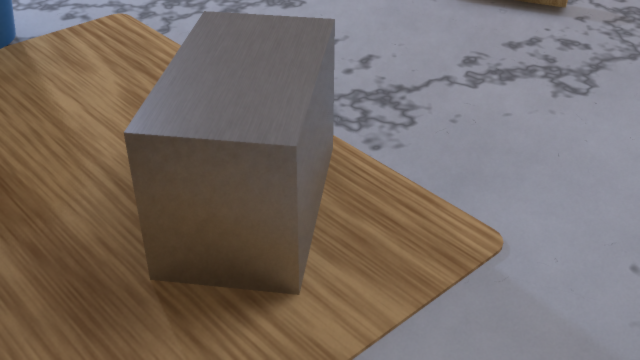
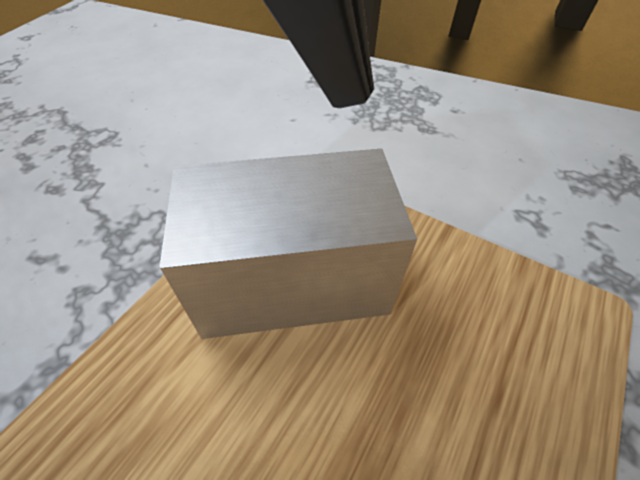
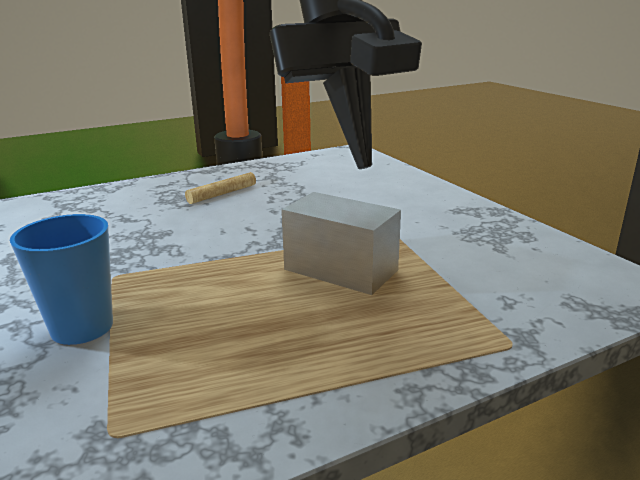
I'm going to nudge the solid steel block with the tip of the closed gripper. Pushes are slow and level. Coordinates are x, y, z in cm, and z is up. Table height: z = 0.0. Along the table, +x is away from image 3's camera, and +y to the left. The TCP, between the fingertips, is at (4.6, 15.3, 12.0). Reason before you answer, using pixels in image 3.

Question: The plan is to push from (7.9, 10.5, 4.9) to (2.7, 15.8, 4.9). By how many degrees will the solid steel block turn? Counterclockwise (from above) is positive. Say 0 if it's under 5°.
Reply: Center of mass: (341, 240)
Path: (406, 221) to (359, 242)
Looking along the push, its line passes 3.7 cm left of the center of mass.
Pushing on the left turns it clockwise.
Answer: -42
